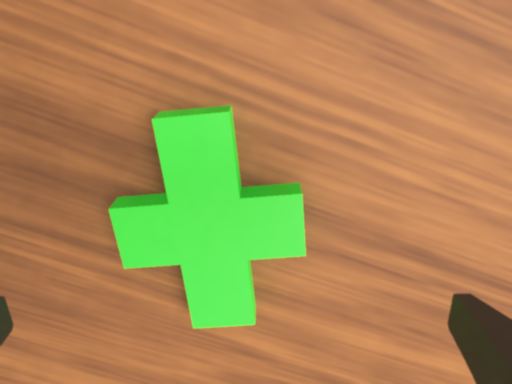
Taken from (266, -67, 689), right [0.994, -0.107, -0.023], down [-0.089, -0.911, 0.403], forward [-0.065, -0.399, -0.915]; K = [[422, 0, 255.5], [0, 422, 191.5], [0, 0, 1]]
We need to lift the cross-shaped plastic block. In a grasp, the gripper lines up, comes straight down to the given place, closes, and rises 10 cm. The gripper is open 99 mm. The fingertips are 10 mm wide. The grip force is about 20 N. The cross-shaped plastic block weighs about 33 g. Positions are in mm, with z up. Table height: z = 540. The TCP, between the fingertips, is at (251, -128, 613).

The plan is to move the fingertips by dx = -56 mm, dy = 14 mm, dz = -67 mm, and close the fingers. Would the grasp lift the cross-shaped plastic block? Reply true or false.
false

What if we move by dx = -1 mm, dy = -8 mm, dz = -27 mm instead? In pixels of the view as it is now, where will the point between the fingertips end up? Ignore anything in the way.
(234, 271)

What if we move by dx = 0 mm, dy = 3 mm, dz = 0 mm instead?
(224, 299)

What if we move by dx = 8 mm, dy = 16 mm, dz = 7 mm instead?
(253, 263)
